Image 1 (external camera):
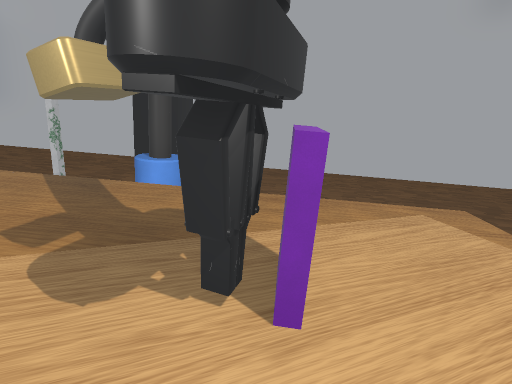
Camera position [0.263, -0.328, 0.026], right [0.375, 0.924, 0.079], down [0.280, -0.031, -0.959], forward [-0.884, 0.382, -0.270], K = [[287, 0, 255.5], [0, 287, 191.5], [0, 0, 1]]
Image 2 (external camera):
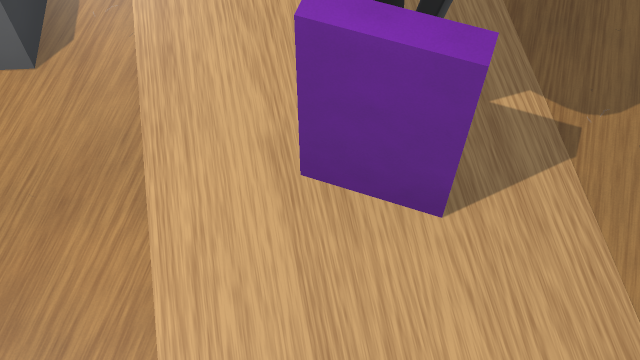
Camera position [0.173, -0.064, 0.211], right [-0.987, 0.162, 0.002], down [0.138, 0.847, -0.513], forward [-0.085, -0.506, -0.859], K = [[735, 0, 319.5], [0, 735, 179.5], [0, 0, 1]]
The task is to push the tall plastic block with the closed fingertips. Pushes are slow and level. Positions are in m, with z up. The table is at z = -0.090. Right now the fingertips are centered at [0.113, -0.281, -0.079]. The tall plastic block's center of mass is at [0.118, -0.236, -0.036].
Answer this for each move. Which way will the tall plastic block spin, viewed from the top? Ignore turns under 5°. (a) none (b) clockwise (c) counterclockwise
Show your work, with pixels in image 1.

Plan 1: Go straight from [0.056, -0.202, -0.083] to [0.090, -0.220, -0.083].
Center of mass: [296, 216]
Path: [288, 238] to [288, 259]
The line of the push goes through the center of mass.
That leaves almost no lever to turn it.
Answer: a
